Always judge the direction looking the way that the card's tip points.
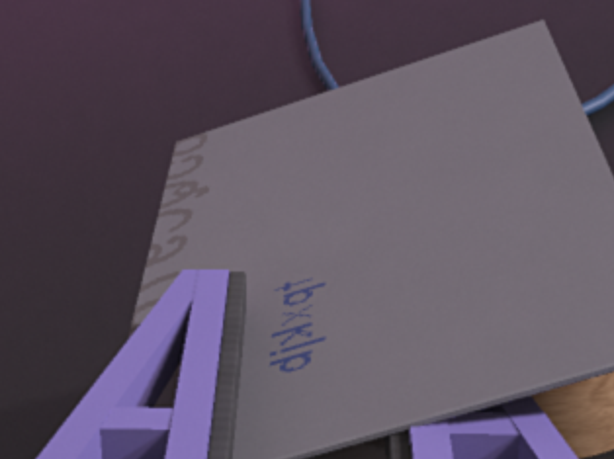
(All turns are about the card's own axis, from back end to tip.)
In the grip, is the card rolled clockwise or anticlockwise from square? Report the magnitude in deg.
20 degrees anticlockwise
